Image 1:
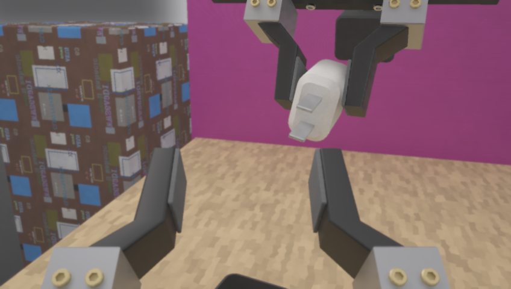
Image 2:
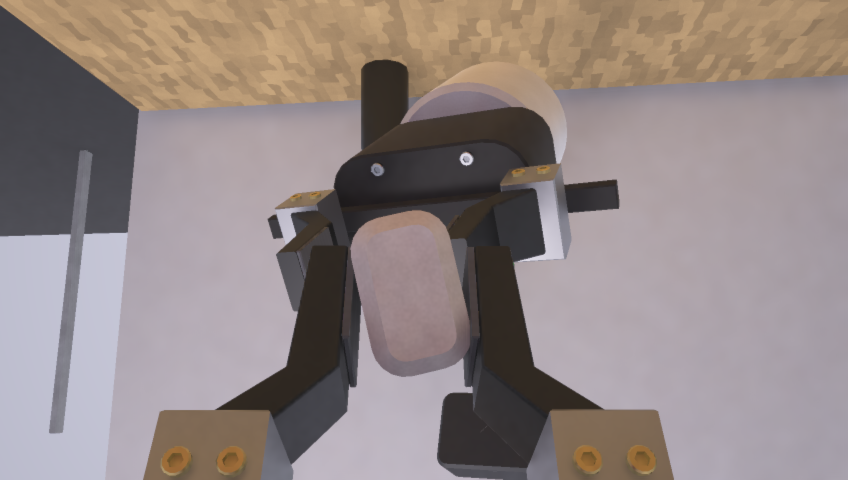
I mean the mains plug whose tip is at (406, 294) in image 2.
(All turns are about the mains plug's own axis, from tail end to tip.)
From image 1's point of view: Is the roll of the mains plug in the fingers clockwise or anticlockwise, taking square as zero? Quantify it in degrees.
Clockwise, 13°
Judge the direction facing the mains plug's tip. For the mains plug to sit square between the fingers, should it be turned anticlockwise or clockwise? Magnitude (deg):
Anticlockwise, 13°
